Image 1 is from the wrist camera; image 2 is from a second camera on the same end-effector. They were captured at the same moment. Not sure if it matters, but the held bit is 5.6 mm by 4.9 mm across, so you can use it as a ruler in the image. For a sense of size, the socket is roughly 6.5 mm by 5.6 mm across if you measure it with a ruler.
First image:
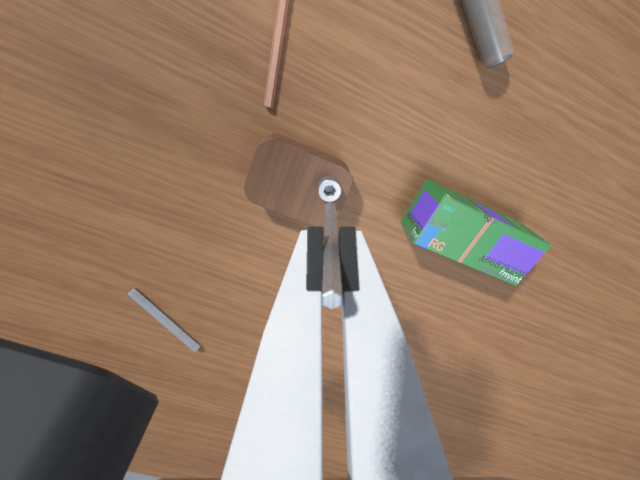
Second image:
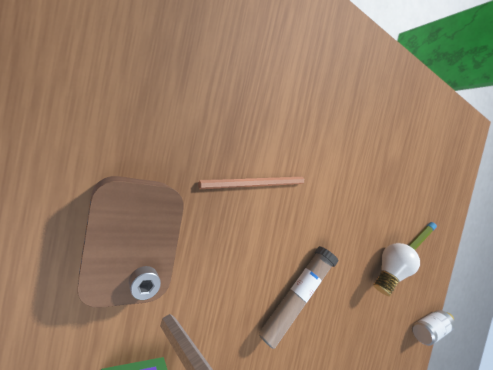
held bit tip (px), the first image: (330, 207)
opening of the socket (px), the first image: (329, 191)
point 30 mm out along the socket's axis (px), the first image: (333, 212)
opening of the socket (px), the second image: (146, 286)
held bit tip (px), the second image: (167, 321)
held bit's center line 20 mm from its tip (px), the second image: (189, 354)
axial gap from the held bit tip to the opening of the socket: 3.05 cm
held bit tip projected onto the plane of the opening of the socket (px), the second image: (151, 281)
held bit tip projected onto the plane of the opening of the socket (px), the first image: (327, 186)
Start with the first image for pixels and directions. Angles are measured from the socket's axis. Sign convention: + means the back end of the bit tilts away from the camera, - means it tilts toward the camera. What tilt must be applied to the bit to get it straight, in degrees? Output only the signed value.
+6.5
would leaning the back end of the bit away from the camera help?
yes
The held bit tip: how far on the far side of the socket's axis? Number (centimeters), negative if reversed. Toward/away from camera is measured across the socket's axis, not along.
-0.30
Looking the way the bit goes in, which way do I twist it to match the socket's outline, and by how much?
Clockwise, 22.1°
